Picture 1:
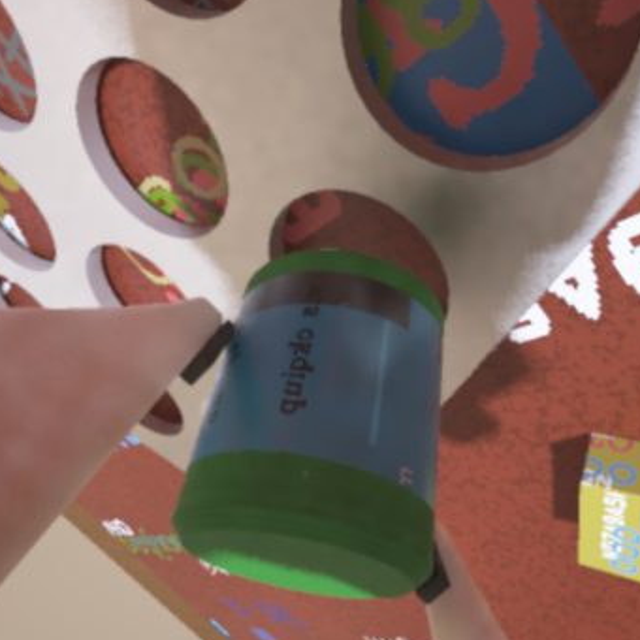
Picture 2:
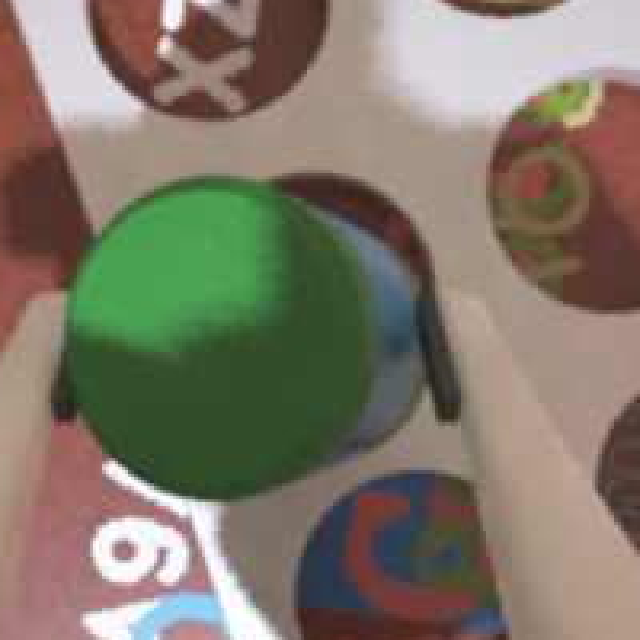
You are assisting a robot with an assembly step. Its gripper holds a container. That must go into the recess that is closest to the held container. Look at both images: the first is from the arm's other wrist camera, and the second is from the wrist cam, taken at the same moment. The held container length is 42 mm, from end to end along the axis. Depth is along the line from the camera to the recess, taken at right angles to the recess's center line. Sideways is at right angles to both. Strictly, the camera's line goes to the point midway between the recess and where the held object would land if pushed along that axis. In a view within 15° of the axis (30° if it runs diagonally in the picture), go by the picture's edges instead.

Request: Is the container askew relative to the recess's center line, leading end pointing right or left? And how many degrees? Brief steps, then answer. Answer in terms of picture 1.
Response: Leading end at (343, 309)
30 mm back along its center line: (312, 480)
If it were straight, that would be at (246, 440)
The difference has a component of 78.1 px right
At about 7.32 px/mm, that's 78.1 / 7.32 = 10.7 mm
Its back end leans asin(10.7 / 30) = 21° that way, so its leading end points left
Answer: left, 21°
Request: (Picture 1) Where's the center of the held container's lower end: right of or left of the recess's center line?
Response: right
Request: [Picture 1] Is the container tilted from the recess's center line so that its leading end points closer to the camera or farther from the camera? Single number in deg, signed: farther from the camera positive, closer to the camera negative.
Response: -3
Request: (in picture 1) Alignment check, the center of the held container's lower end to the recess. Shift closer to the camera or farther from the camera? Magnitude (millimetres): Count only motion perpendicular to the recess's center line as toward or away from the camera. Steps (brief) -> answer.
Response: Leading end at (343, 309), recess at (352, 280)
Gap along the axis ≈ 15.7 mm
Pushed straight in, it lands at (380, 260)
Its miss has a component of 32.2 px closer to the camera
Scale that way ≈ 3.82 px/mm
Offset = 32.2 / 3.82 = 8.4 mm
Answer: farther, 8.4 mm
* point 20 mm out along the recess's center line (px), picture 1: (304, 343)
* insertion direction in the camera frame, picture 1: [0.47, -0.60, 0.65]
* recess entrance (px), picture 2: (312, 294)
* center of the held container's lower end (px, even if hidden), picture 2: (318, 344)
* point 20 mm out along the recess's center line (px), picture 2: (321, 280)
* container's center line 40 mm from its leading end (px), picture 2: (203, 338)
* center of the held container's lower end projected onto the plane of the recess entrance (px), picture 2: (312, 348)
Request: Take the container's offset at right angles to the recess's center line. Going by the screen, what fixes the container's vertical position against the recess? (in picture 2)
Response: Bring it higher
